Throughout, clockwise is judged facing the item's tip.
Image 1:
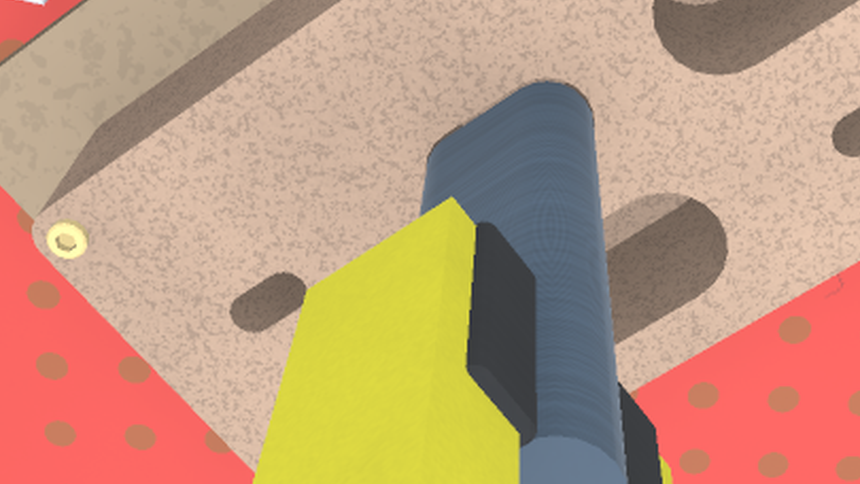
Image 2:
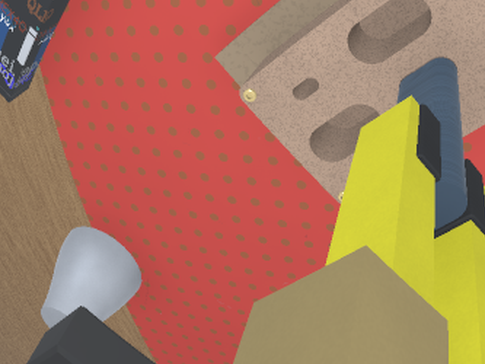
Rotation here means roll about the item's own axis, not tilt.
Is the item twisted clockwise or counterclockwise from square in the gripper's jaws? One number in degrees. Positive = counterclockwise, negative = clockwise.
0
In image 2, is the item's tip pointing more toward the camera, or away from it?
away
